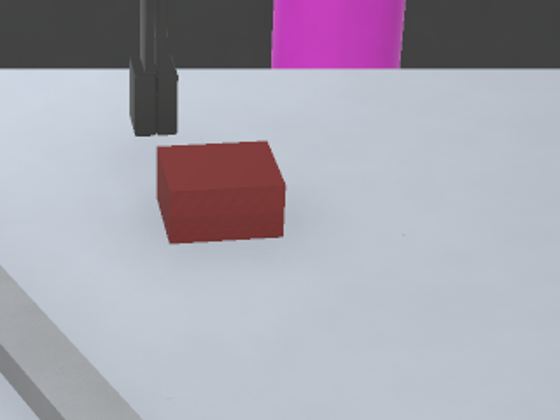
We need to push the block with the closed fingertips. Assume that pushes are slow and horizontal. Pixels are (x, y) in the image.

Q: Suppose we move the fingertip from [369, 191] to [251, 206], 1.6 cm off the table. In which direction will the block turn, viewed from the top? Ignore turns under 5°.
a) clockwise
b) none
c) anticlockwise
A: a
